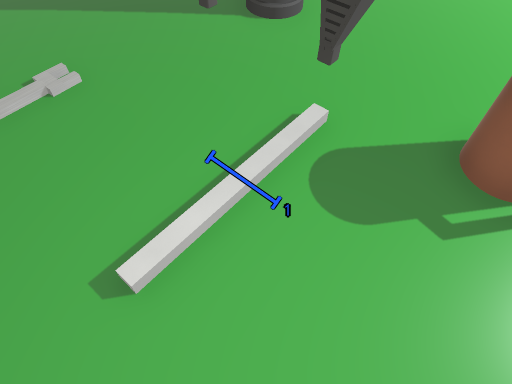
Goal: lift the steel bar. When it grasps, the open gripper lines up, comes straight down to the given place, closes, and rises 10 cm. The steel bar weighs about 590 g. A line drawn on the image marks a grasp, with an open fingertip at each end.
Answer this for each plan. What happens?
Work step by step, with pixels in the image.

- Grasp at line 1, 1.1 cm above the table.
Open fingertips: (210, 156) and (276, 202)
Way in: clear.
The fingers overlap it by 0.3 cm from their tips.
Width at the pads: 1.9 cm
Once gripped, the pads press on it head-on.
Weight: about 590 g
Center of mass: (241, 181), 0.1 cm horizontally from the middle of where it's gripped
The pads can hold that.
Answer: It's held firmly, and lifts cleanly.
